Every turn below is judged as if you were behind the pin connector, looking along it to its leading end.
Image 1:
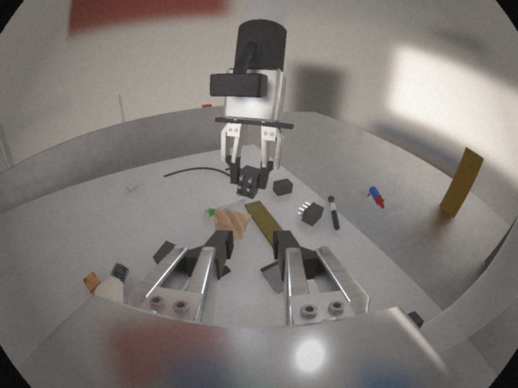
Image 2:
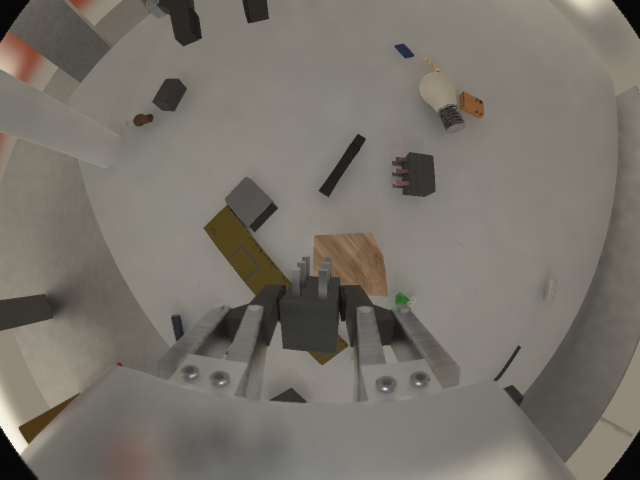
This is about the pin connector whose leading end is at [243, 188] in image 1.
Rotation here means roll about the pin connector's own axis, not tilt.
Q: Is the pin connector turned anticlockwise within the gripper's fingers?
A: yes
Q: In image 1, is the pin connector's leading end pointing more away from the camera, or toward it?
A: toward
